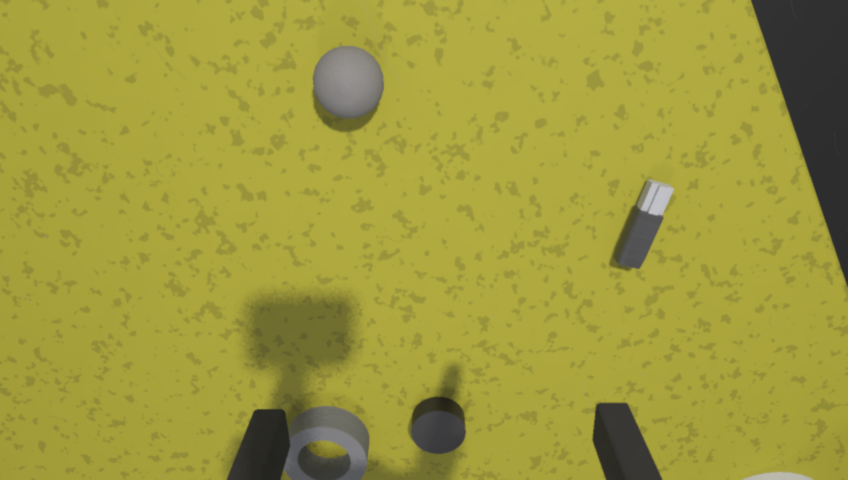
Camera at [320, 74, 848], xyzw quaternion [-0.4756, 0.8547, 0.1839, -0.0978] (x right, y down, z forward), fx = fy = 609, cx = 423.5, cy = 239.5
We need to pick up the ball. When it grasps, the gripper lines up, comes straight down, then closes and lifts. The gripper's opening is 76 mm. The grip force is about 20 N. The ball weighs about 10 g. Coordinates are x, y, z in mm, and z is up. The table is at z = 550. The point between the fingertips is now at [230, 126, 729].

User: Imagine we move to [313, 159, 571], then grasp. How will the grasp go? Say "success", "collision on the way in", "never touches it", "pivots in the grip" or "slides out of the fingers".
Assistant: collision on the way in

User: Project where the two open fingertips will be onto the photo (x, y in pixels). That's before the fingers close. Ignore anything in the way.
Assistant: [192, 93] and [360, 88]

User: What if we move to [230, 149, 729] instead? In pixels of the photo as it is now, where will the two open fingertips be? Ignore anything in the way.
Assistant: [214, 464] and [509, 459]
